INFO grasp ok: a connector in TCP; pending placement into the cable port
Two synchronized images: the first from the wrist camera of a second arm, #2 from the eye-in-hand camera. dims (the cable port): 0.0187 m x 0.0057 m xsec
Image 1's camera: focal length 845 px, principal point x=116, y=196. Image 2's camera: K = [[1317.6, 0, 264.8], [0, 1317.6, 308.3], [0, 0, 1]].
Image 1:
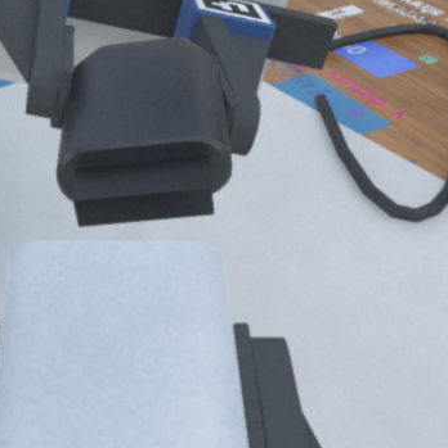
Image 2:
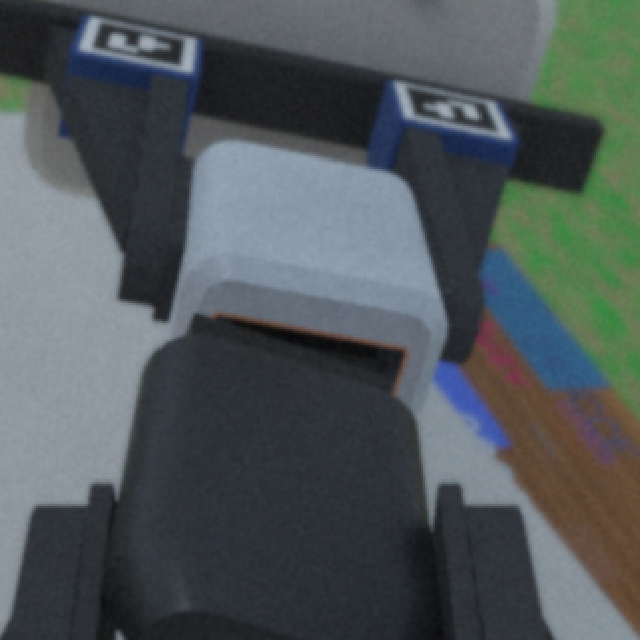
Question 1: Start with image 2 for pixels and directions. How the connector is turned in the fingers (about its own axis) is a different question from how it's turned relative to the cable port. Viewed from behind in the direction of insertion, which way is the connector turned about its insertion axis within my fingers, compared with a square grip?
Clockwise

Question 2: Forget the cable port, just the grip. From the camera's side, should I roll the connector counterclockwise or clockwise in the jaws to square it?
counterclockwise

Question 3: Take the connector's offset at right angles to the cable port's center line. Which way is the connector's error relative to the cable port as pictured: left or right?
Left

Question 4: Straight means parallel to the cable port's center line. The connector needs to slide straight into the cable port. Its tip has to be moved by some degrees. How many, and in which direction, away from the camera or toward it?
2 degrees, away from the camera.

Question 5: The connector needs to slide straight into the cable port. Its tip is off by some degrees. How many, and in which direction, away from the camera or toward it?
2 degrees, toward the camera.

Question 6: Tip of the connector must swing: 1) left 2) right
1

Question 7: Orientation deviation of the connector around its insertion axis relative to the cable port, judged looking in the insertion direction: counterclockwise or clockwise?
clockwise

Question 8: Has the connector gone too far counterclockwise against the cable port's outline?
No

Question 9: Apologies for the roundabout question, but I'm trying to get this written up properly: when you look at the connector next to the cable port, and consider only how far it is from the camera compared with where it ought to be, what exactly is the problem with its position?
It's too close to the camera
